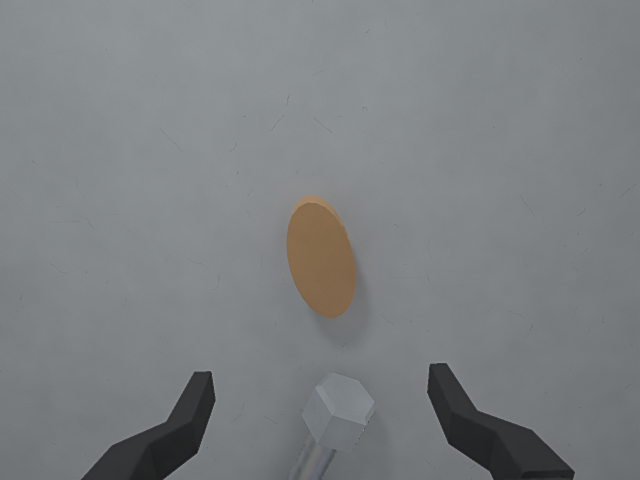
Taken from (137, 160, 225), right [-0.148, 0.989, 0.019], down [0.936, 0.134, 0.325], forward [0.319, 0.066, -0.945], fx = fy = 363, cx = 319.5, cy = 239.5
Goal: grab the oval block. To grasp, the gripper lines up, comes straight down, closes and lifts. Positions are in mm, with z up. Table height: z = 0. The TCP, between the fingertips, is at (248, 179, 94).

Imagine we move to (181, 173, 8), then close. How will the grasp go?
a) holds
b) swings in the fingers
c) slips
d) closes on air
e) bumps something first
c

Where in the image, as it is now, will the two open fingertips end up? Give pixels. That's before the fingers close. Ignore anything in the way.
(246, 196) and (402, 191)

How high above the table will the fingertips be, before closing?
8 mm

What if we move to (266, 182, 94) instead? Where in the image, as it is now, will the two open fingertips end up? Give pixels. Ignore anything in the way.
(217, 420) and (424, 412)

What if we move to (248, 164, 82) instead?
(186, 365) and (388, 358)

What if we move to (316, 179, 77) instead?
(214, 466) and (388, 459)

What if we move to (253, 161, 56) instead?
(195, 341) and (371, 335)
